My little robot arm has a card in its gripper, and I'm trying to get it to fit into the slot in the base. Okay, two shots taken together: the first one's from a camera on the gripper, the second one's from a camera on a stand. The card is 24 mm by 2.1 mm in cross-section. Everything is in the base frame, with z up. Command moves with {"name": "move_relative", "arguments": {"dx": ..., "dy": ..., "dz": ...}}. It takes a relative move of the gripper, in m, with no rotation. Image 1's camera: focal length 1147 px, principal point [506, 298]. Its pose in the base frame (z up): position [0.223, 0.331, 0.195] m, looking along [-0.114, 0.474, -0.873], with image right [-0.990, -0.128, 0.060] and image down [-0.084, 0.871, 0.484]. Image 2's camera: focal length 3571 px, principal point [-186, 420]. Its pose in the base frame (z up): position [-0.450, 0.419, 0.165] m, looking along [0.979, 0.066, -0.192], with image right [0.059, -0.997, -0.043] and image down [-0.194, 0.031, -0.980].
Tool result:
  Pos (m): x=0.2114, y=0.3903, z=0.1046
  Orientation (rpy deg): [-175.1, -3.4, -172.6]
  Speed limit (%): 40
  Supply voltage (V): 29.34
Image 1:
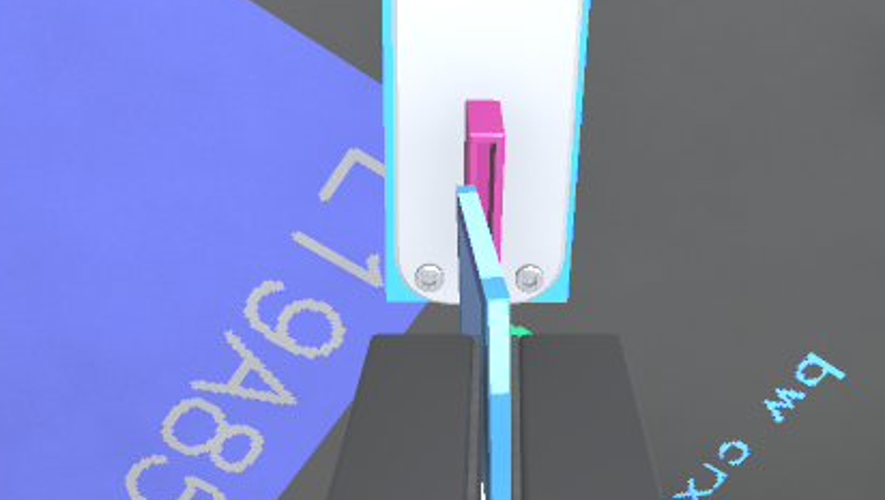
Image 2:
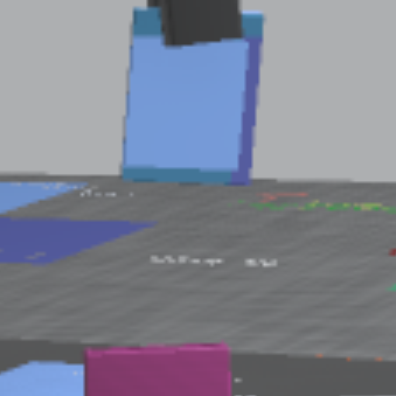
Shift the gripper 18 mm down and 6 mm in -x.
{"name": "move_relative", "arguments": {"dx": -0.0060, "dy": 0.0000, "dz": -0.0180}}
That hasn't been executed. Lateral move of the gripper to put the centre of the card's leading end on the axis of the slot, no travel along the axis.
{"name": "move_relative", "arguments": {"dx": -0.0039, "dy": 0.0063, "dz": 0.0000}}
